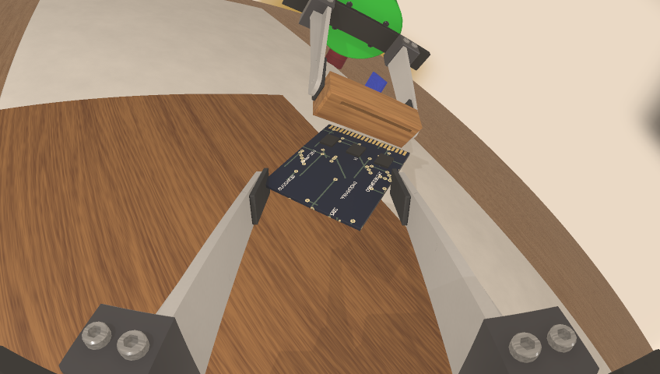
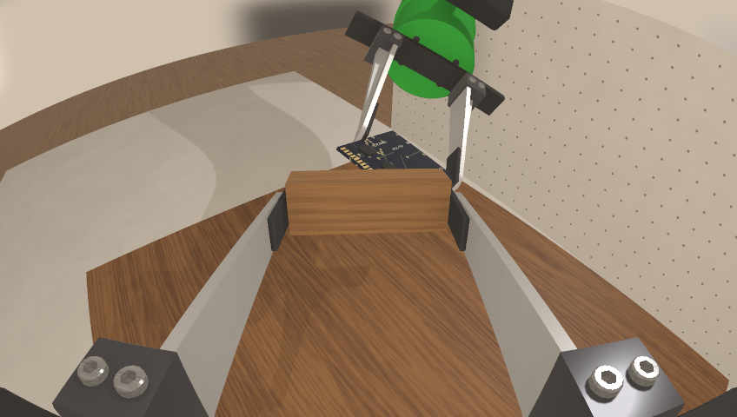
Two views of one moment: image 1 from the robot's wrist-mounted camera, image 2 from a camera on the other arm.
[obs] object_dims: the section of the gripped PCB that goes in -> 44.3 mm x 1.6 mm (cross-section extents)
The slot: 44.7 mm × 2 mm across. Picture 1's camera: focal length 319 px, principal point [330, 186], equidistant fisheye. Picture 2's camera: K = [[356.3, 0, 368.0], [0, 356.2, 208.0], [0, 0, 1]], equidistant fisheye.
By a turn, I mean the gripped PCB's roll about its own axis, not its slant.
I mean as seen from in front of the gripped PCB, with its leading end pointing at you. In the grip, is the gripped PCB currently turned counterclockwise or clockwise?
Counterclockwise
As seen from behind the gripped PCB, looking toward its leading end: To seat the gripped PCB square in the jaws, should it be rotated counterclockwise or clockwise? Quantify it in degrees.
Counterclockwise, 2.9 deg
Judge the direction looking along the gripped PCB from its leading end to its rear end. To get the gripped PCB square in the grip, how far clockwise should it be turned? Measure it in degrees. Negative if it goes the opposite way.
2.9
